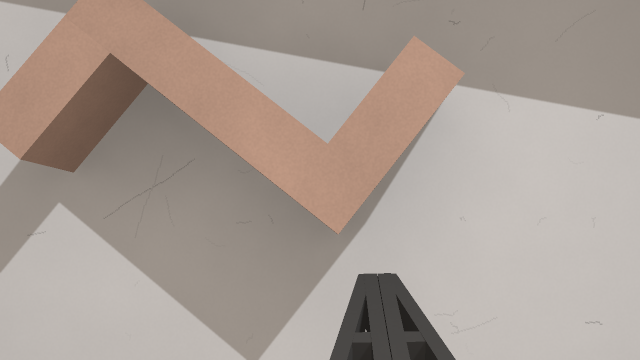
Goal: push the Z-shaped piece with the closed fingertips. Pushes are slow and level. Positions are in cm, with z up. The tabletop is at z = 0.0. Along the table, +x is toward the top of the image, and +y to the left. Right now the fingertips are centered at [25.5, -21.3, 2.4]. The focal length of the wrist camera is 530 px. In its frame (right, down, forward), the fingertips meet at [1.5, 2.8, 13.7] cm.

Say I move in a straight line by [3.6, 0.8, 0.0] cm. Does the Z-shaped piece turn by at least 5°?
Yes.

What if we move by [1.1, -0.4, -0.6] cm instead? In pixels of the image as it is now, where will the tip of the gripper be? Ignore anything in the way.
[388, 246]

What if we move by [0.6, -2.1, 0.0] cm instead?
[459, 265]
